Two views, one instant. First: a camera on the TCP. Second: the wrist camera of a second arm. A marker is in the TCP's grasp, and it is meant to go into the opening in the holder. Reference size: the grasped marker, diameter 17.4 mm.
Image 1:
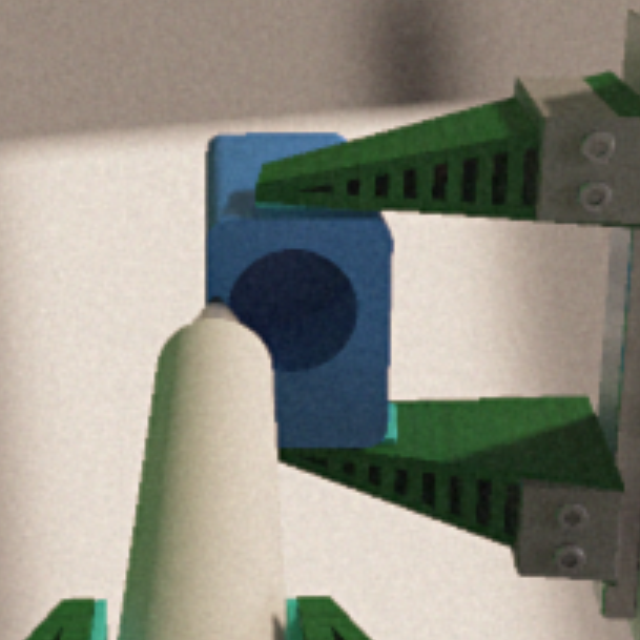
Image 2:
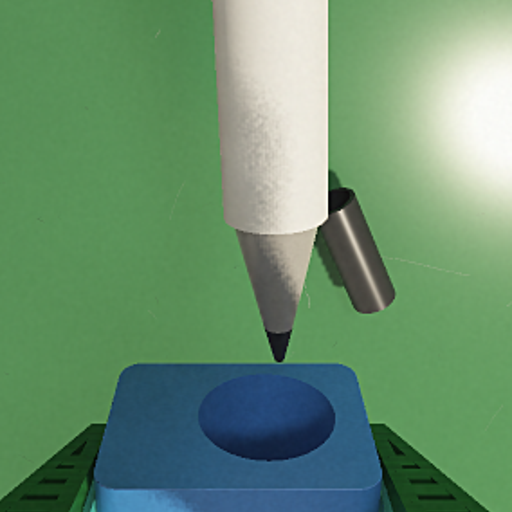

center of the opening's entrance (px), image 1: [292, 311]
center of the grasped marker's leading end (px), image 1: [216, 300]
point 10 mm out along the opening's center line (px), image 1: [296, 332]
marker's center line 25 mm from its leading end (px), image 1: [214, 363]
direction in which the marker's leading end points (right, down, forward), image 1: [0.05, -0.29, 0.96]
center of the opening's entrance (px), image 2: [266, 413]
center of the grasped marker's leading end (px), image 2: [279, 359]
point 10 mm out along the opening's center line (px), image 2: [267, 362]
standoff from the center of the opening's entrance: 2 mm
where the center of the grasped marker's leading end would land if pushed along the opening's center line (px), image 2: [279, 368]
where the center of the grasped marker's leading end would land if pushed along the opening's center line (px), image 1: [216, 296]

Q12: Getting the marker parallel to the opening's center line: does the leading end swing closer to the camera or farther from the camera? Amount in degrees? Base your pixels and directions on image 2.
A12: 1.2 degrees farther

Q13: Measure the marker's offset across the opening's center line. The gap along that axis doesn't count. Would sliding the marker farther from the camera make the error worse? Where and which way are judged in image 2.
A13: Yes

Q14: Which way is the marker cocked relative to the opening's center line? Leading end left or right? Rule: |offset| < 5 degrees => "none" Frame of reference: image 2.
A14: none

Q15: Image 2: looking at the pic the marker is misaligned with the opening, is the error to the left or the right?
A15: to the right

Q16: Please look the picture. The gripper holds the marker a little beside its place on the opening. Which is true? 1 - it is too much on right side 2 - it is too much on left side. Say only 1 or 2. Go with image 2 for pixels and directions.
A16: 1

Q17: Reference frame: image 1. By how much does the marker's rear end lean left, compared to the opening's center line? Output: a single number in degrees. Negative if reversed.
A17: 1.6

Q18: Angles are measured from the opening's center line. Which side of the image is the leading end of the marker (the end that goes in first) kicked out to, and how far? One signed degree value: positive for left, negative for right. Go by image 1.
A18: -1.6°
